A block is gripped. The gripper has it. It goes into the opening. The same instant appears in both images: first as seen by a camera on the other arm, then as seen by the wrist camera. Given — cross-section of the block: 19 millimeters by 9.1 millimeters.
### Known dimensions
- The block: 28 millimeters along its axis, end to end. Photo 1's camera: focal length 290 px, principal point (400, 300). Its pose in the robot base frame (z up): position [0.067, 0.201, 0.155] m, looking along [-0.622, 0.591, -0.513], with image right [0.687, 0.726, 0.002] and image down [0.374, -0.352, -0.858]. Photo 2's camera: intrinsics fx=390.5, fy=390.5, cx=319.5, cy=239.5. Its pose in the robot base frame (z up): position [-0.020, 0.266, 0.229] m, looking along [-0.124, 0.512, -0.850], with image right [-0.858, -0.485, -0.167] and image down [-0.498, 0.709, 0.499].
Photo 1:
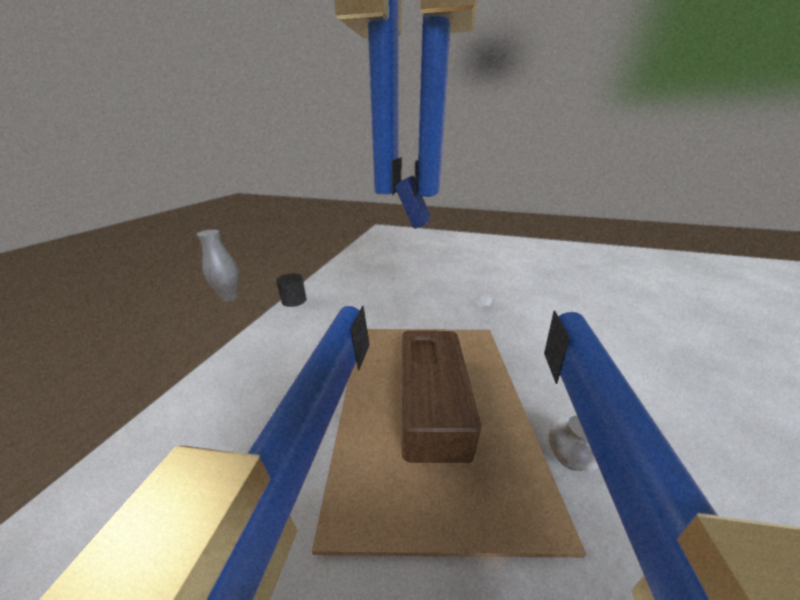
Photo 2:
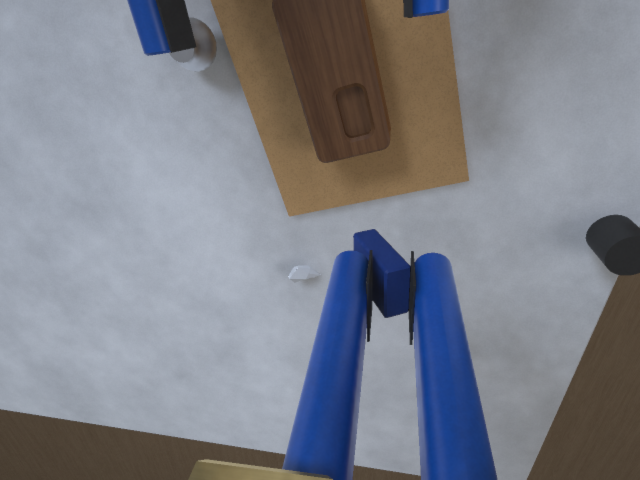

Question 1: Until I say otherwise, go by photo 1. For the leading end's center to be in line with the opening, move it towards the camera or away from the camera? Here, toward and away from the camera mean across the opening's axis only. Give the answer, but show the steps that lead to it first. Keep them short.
Photo 1: leading end at (422, 222), opening at (424, 349)
Photo 2: leading end at (364, 252), opening at (353, 113)
Let g be the gap along the axis, d the offset away from photo 1's camera, and s the offset to the right in photo 1
s ≈ -5.2 mm
In photo 1 it looks 78.6 mm out along the axis: 0.76 g + 0.65 d + 0.01 s = 78.6
In photo 2 it looks 43.8 mm out along the axis: 0.23 g + 0.82 d + 0.52 s = 43.8
Solving: g = 72.3 mm, d = 36.4 mm
So: Towards
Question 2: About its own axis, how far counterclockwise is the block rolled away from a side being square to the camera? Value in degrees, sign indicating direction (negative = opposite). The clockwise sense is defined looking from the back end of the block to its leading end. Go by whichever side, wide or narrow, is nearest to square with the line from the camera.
-15
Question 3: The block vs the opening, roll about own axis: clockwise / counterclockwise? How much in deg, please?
12° clockwise
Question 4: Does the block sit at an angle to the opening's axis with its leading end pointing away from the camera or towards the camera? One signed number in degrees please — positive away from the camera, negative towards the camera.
-3
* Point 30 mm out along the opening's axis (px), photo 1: (426, 310)
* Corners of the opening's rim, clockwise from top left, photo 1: (413, 338), (433, 338), (437, 362), (414, 362)
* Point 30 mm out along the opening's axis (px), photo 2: (346, 129)
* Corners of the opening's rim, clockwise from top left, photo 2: (333, 93), (361, 84), (372, 133), (346, 140)
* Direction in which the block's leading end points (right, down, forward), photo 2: [-0.29, -0.45, 0.85]
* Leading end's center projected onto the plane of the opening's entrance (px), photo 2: (374, 181)
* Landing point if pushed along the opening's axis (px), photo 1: (418, 317)
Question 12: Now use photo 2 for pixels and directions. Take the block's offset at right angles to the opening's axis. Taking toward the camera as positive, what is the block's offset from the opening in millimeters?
-31.9 mm
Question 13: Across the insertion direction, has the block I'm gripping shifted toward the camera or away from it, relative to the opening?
It has shifted away from the camera.
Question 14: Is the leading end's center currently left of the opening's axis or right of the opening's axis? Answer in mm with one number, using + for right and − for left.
18.1
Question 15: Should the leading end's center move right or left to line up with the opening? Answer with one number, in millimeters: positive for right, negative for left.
-18.1
